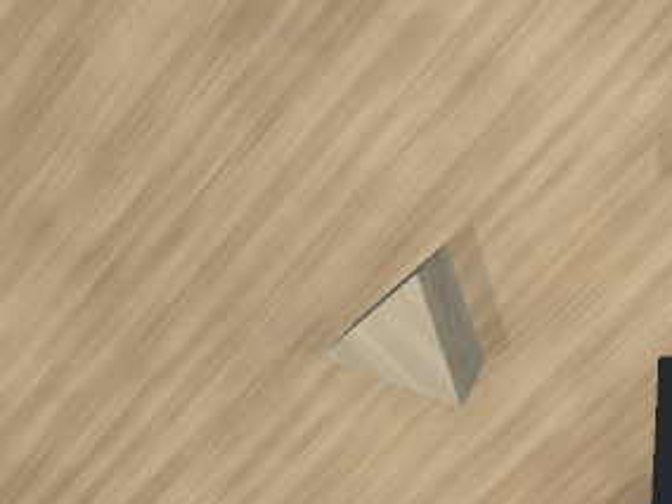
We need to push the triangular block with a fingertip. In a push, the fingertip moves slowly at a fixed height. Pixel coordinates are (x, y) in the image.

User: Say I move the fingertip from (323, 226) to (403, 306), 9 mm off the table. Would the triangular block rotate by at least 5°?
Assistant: No
